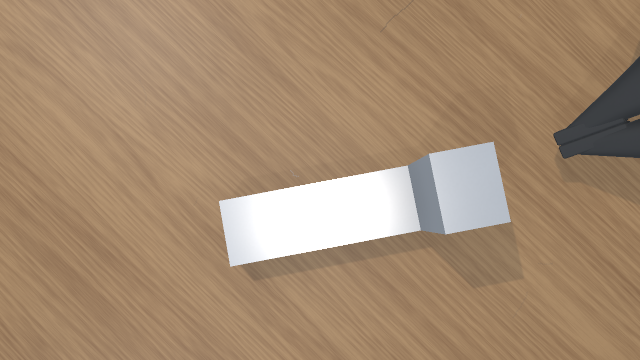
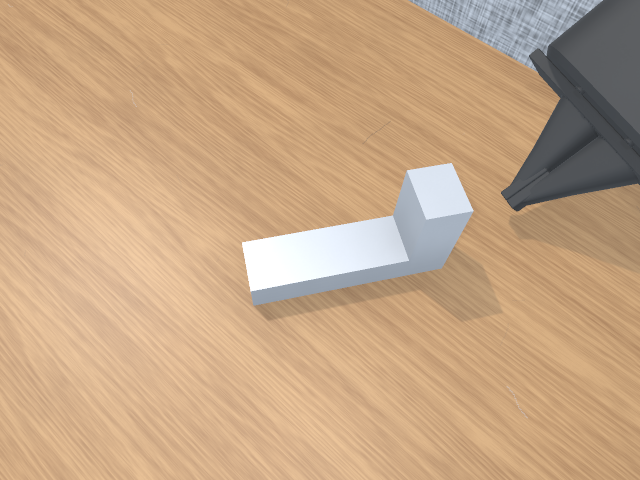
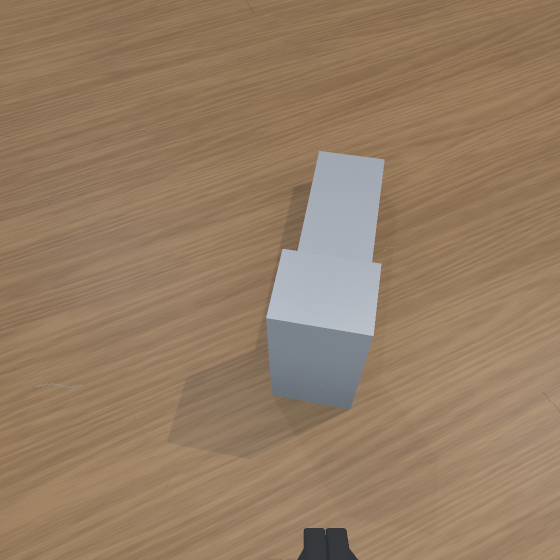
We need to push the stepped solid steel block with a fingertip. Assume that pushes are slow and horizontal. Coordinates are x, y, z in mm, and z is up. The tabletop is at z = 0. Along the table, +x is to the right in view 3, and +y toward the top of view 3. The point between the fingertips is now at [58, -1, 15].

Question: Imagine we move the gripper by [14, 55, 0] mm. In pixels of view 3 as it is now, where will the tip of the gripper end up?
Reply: [359, 352]

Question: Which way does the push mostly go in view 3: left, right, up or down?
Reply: up

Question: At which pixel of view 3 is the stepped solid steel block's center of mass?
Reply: [330, 282]

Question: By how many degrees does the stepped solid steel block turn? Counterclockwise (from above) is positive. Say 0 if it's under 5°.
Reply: 8

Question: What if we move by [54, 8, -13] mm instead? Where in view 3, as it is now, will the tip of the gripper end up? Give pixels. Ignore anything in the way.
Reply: [503, 519]
